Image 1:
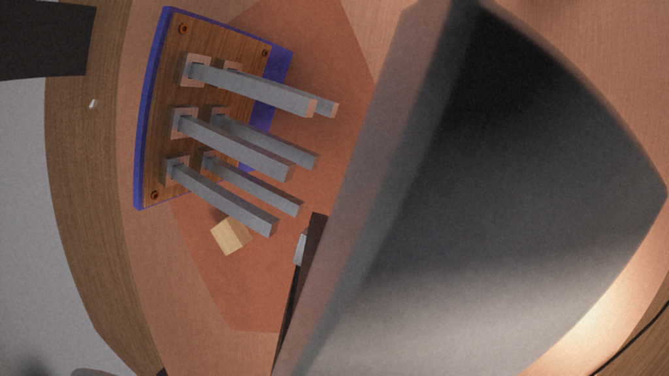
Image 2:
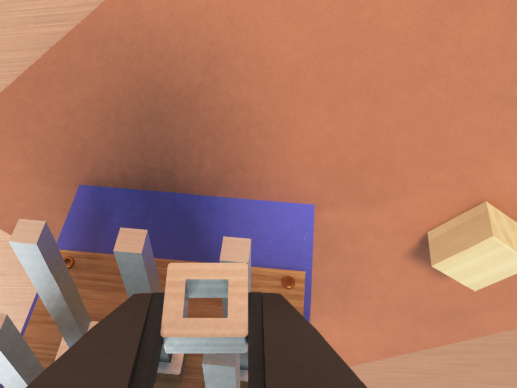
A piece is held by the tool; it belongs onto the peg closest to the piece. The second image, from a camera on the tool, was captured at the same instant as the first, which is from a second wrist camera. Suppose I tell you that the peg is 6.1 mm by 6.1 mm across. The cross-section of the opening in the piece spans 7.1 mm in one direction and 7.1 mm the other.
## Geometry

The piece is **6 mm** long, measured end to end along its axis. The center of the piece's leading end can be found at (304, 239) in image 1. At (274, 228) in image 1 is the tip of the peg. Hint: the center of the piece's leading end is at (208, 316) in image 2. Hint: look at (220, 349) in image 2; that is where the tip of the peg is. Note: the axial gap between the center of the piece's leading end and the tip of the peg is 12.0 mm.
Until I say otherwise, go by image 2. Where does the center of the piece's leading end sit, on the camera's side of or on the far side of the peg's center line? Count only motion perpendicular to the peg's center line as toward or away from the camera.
far side
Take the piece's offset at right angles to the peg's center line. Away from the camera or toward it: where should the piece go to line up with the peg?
Toward it
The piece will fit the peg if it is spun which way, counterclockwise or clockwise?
clockwise
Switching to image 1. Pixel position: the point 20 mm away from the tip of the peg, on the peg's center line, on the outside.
(322, 254)
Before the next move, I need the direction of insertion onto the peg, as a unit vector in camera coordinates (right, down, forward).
[-0.89, -0.41, 0.20]
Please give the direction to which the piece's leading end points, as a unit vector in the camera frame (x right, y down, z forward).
[-0.89, -0.41, 0.20]
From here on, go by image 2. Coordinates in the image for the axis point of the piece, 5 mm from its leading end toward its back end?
(206, 301)
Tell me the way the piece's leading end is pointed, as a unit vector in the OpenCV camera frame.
[-0.02, 0.64, 0.77]
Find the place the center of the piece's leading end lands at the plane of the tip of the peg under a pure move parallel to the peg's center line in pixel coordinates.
(211, 346)
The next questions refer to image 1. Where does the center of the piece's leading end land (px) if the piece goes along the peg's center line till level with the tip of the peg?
(276, 224)
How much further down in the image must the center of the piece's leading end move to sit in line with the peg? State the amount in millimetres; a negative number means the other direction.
+1.8
